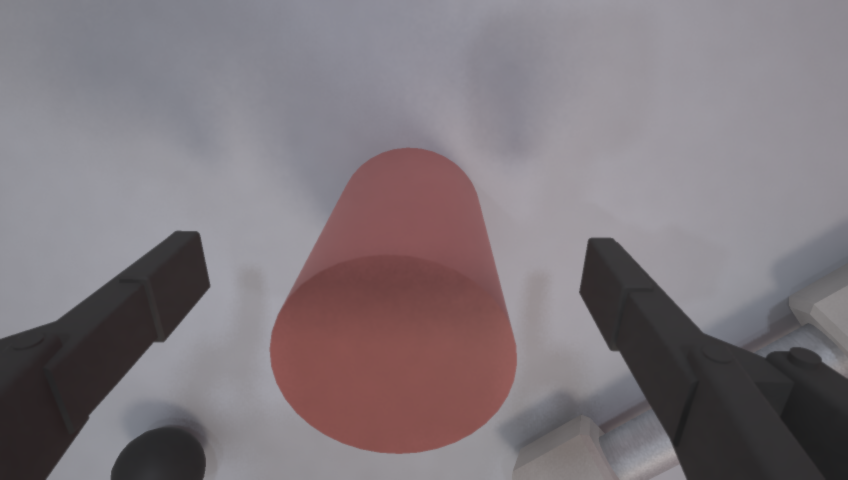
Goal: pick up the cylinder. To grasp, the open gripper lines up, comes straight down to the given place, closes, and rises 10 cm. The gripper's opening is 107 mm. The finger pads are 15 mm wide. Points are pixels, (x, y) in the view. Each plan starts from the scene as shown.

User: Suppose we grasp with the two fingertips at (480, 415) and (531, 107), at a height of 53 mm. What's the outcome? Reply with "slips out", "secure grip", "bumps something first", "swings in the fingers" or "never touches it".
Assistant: slips out

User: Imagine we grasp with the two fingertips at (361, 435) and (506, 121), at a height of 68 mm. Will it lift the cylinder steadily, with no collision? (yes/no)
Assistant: yes

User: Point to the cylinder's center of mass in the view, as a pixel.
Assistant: (404, 270)
